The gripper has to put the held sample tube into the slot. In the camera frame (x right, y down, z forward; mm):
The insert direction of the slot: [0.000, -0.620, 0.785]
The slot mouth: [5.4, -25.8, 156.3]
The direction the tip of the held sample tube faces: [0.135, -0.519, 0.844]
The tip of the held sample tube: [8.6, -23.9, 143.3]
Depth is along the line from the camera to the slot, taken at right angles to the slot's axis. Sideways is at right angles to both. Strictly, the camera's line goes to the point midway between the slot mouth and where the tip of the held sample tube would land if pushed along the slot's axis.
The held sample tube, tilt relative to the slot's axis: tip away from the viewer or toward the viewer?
Away

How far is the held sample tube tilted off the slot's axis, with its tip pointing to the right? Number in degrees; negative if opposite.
+7

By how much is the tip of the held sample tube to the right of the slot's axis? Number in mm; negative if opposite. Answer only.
+3.8

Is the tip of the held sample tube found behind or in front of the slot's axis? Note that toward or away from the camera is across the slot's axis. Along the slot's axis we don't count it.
In front
